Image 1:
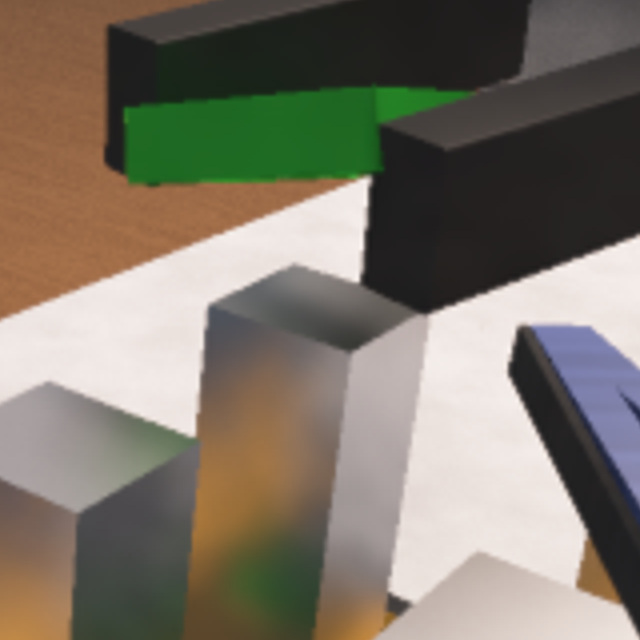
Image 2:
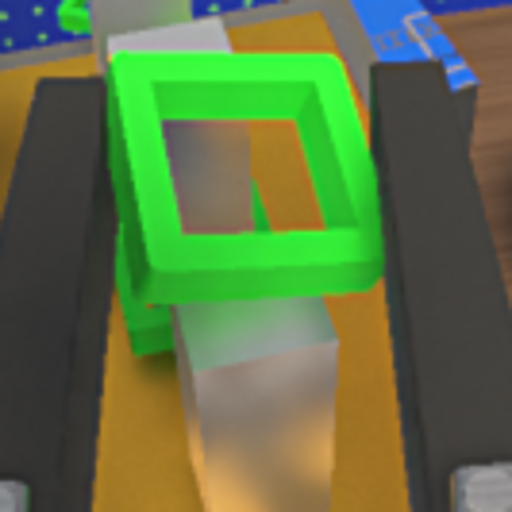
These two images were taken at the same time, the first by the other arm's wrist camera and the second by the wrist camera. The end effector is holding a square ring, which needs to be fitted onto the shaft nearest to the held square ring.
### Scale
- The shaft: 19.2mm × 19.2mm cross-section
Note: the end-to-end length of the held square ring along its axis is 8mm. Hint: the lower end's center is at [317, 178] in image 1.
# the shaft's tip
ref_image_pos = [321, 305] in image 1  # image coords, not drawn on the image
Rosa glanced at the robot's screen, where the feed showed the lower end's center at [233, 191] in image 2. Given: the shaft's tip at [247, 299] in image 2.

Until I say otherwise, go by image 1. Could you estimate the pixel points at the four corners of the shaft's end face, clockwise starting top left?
[207, 304], [294, 263], [432, 306], [351, 353]
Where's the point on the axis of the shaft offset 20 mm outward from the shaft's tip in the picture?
[341, 142]
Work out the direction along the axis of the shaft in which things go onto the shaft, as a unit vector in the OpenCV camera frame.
[-0.06, 0.92, 0.39]
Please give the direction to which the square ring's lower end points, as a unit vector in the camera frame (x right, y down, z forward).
[0.04, 1.00, 0.07]
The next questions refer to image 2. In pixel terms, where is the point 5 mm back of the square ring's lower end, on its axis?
[245, 169]
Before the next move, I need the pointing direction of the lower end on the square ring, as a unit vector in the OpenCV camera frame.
[-0.28, 0.66, 0.69]
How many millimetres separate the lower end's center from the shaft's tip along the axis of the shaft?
16.8 mm
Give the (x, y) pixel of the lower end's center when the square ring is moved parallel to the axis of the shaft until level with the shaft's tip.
[239, 272]
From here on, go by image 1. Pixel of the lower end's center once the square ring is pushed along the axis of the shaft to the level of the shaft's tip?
[300, 316]
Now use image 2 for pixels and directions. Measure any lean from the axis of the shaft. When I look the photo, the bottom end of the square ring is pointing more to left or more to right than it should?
left
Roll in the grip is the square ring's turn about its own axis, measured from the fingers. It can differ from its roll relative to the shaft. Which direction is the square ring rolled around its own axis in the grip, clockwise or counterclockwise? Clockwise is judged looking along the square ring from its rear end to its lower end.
Counterclockwise
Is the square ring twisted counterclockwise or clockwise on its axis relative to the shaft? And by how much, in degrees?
Clockwise, 1°
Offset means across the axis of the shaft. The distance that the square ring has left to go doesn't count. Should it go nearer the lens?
Yes
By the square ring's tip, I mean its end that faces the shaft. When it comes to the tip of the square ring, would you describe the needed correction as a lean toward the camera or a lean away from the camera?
Toward
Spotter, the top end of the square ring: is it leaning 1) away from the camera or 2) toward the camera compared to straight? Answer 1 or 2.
2
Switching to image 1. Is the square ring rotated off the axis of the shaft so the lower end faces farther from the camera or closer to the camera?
Closer
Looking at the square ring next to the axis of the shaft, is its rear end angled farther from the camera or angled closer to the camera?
Farther
